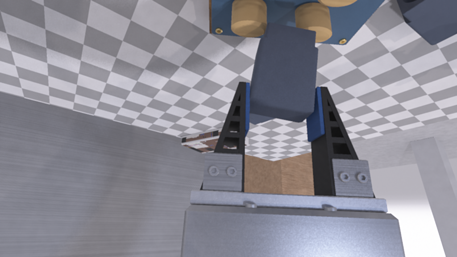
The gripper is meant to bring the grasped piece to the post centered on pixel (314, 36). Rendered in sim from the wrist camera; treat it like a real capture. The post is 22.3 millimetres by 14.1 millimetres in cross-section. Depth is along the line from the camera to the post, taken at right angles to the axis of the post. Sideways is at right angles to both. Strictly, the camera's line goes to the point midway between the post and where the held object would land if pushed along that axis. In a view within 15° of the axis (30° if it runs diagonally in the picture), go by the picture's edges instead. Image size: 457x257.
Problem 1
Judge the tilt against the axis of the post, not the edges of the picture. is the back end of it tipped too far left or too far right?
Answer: left

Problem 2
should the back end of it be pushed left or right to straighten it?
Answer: right

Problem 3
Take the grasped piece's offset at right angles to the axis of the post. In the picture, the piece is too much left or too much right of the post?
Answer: Too much left

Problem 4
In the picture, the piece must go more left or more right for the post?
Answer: More right

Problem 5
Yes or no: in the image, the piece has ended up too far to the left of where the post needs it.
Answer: Yes

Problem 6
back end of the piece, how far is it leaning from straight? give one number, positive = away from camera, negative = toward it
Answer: -4°

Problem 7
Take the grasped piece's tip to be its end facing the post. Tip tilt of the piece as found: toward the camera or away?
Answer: As found, the tip is tilted 4° away from the camera.

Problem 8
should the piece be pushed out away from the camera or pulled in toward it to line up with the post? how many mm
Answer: pushed out away from the camera, 7.5 mm
